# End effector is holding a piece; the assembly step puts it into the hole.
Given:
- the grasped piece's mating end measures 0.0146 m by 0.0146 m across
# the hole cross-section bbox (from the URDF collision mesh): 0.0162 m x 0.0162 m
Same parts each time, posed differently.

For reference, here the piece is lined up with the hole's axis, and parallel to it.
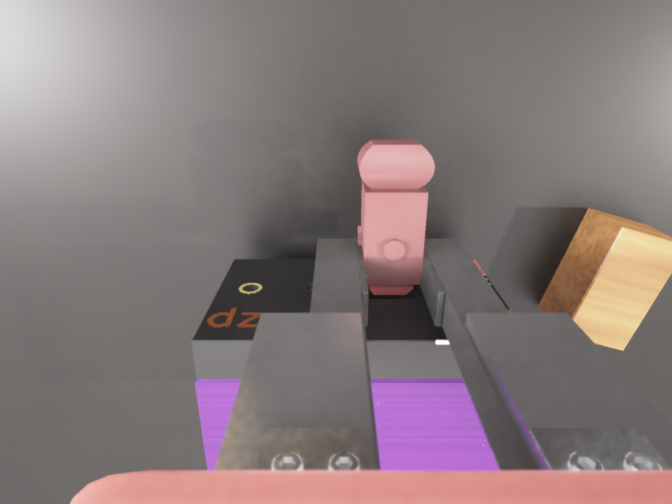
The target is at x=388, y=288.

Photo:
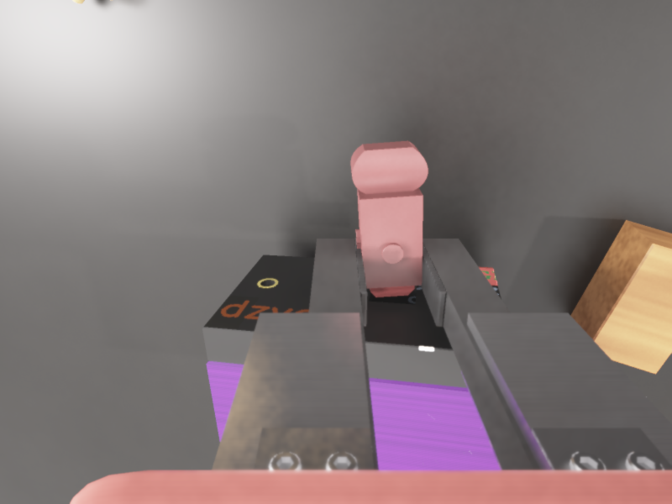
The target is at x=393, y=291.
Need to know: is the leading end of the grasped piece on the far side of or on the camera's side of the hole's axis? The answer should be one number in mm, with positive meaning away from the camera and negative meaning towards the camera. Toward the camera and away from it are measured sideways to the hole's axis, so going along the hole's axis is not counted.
-5.0
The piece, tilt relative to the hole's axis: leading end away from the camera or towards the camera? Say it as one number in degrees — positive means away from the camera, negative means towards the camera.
2.1
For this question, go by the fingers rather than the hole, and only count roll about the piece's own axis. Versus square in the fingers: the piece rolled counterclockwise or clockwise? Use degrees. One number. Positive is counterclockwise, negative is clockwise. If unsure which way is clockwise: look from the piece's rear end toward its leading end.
0.1
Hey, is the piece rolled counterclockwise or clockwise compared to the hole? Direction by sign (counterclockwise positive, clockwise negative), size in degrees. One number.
11.2
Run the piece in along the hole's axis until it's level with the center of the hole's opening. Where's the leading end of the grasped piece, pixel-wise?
x=390, y=298
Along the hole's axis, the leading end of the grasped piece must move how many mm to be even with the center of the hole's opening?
4.1 mm

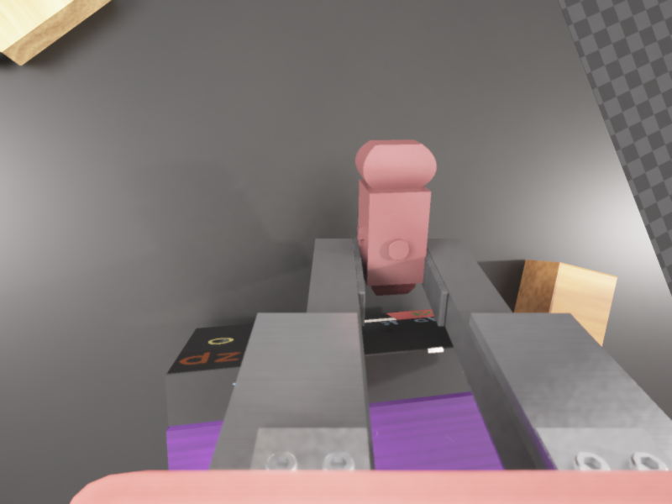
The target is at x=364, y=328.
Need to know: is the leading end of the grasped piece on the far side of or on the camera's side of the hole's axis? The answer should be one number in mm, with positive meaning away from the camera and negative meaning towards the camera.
4.0
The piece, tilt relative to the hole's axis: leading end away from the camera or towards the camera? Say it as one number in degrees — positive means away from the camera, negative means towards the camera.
19.9
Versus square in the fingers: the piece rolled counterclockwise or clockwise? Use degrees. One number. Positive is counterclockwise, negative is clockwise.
7.1
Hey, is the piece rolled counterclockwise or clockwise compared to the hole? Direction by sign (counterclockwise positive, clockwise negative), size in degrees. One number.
-3.5
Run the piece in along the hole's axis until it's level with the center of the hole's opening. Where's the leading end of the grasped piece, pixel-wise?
x=389, y=325
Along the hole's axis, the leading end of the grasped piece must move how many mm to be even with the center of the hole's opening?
13.2 mm

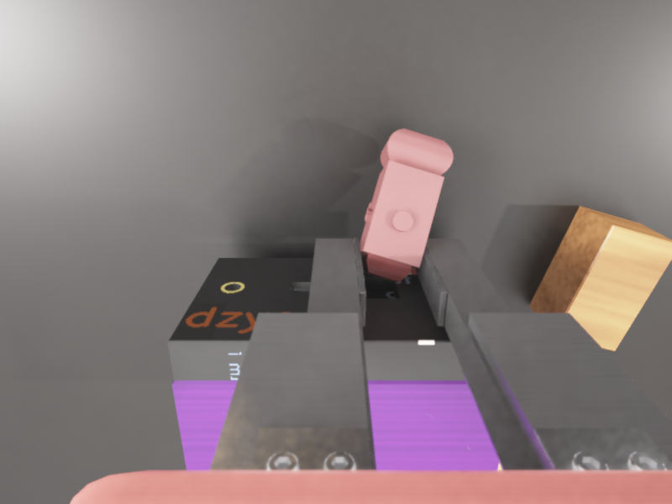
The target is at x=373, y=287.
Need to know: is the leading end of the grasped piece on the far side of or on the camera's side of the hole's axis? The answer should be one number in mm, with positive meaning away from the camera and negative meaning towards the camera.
-0.3
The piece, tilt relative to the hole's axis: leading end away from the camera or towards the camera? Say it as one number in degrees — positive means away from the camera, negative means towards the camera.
-29.1
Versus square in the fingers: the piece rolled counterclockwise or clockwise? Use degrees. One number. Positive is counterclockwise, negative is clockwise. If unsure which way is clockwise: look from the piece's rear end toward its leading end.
4.0
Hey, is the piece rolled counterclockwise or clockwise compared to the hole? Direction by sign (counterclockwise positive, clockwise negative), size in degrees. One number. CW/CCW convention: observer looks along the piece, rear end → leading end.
0.0
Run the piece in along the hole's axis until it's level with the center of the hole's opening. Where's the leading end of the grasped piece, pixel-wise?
x=381, y=288
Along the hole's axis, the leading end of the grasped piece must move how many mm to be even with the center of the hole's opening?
4.1 mm
